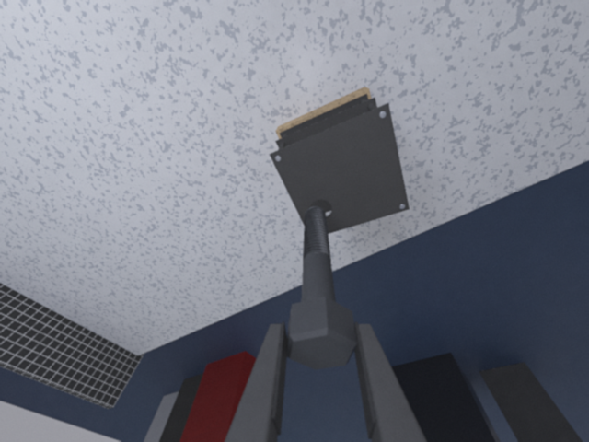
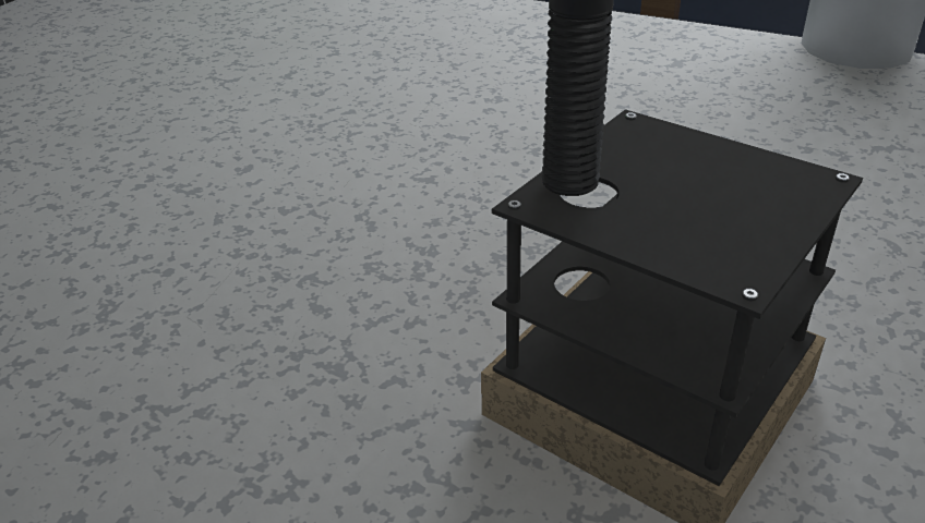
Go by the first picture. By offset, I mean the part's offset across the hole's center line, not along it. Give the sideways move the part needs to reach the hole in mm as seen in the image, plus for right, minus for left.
+5.2 mm
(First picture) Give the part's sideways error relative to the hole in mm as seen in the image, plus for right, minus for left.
-5.2 mm
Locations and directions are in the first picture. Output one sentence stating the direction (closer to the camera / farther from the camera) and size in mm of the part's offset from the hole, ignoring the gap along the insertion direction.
The part is 4.0 mm farther from the camera.
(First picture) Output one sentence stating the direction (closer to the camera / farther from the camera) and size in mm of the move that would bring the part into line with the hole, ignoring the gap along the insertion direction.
Move it 4.0 mm closer to the camera.
